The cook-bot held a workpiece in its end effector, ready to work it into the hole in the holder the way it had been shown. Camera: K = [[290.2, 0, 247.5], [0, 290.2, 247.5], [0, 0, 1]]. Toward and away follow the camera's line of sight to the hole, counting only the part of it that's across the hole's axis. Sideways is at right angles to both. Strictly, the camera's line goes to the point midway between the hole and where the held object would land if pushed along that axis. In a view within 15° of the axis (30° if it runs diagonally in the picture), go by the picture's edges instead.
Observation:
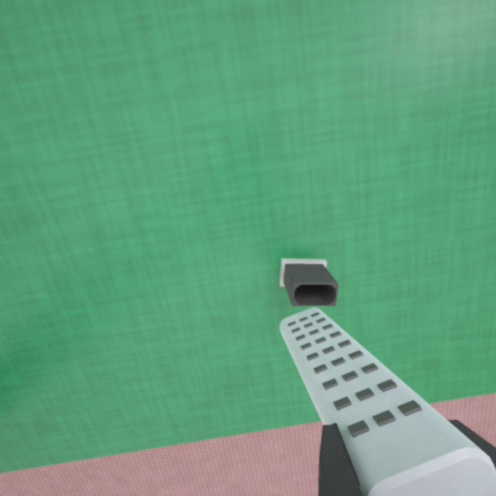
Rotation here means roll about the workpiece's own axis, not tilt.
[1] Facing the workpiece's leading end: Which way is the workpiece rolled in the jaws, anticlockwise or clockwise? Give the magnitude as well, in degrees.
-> Clockwise, 20°
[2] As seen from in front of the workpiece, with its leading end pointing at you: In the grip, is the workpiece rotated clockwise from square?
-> Yes
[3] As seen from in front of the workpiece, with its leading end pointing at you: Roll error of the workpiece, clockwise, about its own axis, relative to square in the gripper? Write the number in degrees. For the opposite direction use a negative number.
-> 20
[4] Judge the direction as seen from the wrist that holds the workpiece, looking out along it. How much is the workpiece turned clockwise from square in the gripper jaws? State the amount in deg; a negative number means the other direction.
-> -20
